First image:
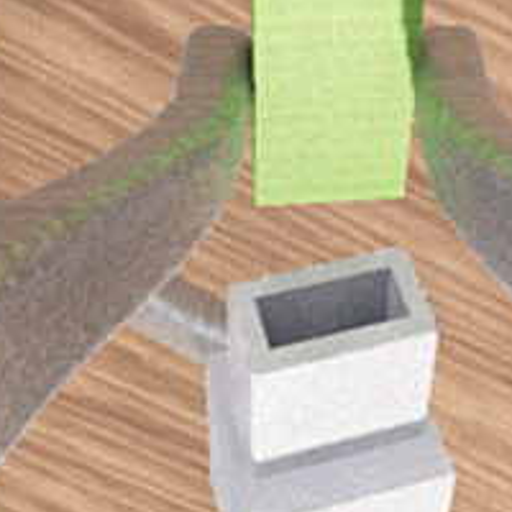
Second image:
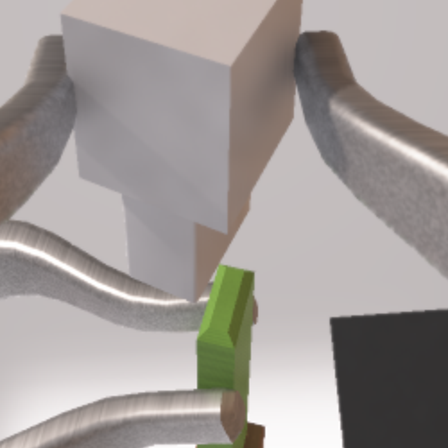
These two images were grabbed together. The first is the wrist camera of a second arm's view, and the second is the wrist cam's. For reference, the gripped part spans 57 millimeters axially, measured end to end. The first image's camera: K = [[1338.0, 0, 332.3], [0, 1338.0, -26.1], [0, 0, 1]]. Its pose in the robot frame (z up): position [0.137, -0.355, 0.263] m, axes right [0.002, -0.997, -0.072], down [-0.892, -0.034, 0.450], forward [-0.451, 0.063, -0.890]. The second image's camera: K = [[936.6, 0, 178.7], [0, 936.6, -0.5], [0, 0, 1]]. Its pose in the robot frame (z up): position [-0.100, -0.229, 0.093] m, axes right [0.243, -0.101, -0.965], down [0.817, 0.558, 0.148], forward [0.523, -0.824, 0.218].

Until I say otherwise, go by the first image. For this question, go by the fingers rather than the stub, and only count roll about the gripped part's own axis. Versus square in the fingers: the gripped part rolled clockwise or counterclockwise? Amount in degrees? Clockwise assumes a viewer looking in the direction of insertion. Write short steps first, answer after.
Across its leading end, its midline runs from (237, 328) to (422, 285)
Square in the fingers, that would run from (237, 291) to (427, 323)
So it's rolled about 27° clockwise
Answer: Clockwise, 27 degrees
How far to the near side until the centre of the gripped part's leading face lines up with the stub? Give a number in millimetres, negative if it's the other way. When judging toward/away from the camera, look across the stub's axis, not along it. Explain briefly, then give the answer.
The first image: leading end at (332, 306), stub at (326, 187)
The second image: leading end at (191, 240), stub at (226, 298)
Let g be the gap along the axis, d the offset away from the first image's camera, and s the offset to the right in the first image
s ≈ 1.4 mm
In the first image it looks 14.5 mm out along the axis: 0.65 g - 0.76 d + 0.01 s = 14.5
In the second image it looks -6.7 mm across the axis (right is positive): 1.0 d + 0.07 s = -6.7
Solving: g = 14.3 mm, d = -6.8 mm
Answer: -6.8
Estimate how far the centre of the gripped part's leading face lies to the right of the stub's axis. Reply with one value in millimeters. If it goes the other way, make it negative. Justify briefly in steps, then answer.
Leading end at (332, 306), stub at (326, 187)
Gap along the axis ≈ 14.3 mm
Pushed straight on, it lands at (336, 233)
Its miss has a component of 12.1 px right
Scale that way ≈ 8.42 px/mm
Offset = 12.1 / 8.42 = 1.4 mm
Answer: 1.4
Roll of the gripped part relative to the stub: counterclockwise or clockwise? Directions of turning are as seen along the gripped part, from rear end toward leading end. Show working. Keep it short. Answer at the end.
Across its leading end, its midline runs from (237, 328) to (422, 285)
Matched to the stub, that would run from (235, 313) to (427, 300)
So it's rolled about 11° clockwise
Answer: Clockwise
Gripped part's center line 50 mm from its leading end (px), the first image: (320, 509)
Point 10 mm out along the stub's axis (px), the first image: (324, 240)
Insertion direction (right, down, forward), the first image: [0.03, -0.76, -0.65]
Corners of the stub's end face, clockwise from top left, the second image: (226, 267), (244, 271), (227, 332), (208, 327)
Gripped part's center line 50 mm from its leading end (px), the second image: (188, 24)
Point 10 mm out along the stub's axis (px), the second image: (227, 265)
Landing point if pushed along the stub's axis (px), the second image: (191, 288)
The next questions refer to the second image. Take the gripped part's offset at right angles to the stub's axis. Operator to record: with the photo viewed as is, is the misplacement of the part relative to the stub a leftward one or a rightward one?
Leftward
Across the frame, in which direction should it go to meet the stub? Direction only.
right
